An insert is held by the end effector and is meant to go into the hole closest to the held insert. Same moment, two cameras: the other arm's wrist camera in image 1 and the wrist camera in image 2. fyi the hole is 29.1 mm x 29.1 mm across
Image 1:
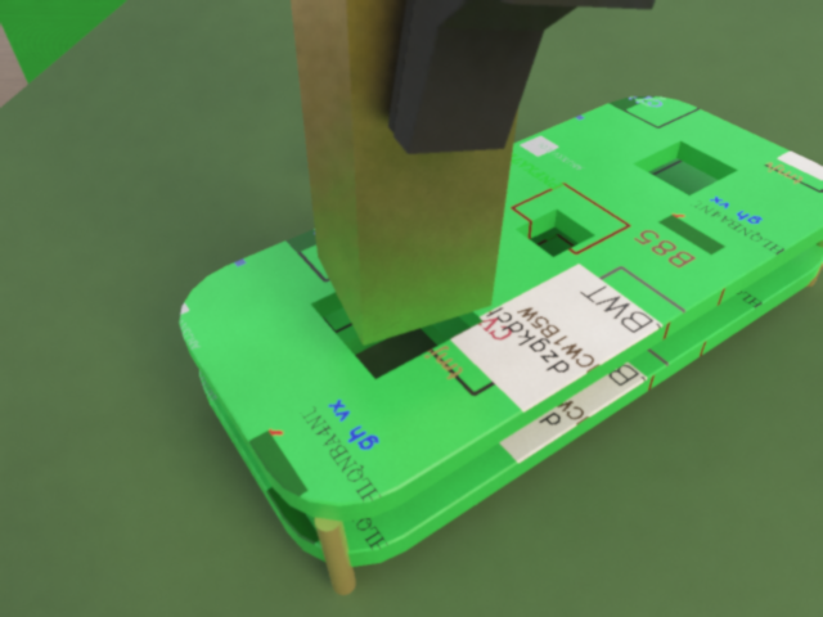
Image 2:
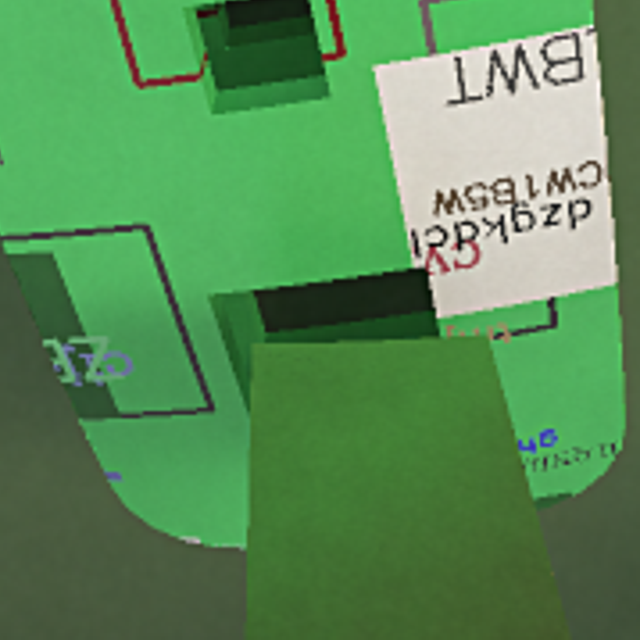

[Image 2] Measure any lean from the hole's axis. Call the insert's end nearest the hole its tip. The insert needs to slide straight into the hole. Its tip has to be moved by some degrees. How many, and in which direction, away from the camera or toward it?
2.6 degrees, toward the camera.
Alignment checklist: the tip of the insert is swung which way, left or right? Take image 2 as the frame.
left
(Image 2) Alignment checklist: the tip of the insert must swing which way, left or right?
right
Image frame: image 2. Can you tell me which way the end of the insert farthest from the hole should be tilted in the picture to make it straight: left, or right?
Left
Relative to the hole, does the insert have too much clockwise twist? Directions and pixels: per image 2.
Yes.
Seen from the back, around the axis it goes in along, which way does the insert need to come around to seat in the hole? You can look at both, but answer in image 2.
Counterclockwise
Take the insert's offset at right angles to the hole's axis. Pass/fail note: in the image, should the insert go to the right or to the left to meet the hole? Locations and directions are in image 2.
To the left
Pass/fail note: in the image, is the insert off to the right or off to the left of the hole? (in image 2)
Off to the right
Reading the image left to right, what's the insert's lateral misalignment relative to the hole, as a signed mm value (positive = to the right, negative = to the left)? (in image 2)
+4 mm
